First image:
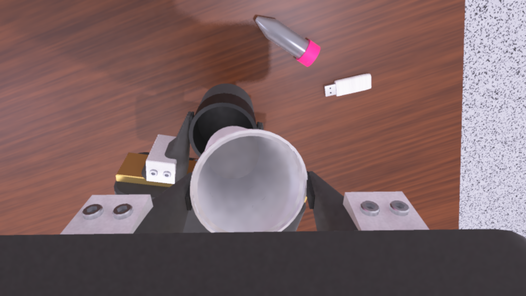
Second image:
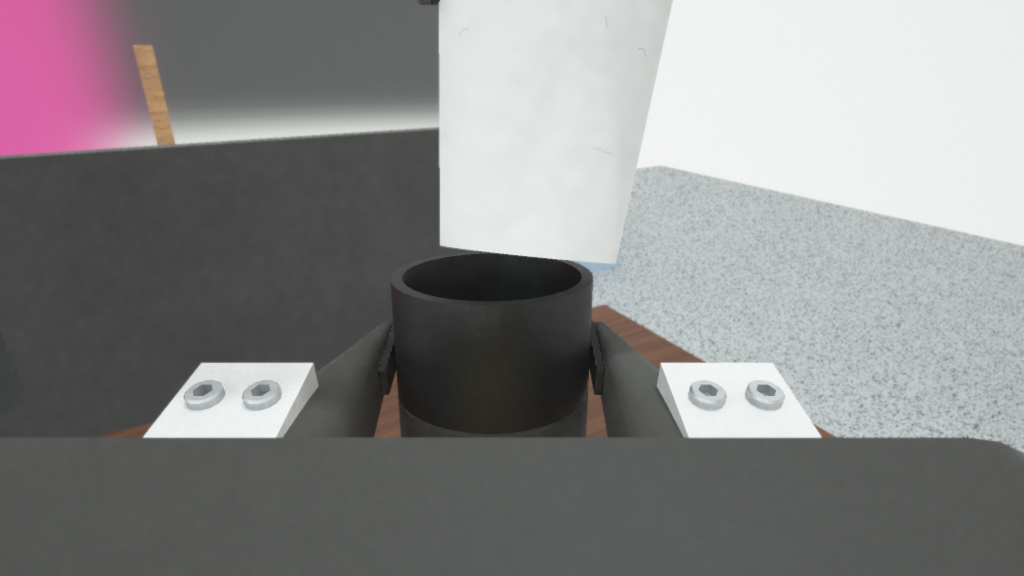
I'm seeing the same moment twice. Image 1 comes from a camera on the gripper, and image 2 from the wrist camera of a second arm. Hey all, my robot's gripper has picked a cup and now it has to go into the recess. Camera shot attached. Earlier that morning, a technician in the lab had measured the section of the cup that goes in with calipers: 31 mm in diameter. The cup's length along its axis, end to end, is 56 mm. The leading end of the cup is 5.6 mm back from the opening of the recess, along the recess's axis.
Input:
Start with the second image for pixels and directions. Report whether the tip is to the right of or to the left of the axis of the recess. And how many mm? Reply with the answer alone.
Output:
6.5 mm right

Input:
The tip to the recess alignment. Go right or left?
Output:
left

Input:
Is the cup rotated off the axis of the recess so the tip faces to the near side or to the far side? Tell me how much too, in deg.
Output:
12° to the near side

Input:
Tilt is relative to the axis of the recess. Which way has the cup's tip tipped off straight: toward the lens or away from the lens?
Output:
Toward the lens, by 12°.

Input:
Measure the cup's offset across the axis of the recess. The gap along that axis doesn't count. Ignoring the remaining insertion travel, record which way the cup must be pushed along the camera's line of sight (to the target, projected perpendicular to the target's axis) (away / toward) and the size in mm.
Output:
Away, 7.3 mm

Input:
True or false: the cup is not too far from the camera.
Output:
True

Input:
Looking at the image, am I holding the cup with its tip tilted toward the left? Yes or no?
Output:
Yes

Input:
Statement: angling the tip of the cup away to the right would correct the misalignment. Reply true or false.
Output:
true
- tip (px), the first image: [233, 153]
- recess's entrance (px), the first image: [223, 136]
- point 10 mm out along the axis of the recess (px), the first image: [223, 143]
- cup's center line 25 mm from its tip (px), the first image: [239, 166]
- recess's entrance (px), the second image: [492, 273]
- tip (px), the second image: [527, 253]
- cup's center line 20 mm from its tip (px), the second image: [539, 139]
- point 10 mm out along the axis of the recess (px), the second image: [491, 222]
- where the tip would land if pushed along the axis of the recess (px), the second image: [527, 284]
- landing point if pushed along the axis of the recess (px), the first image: [233, 149]
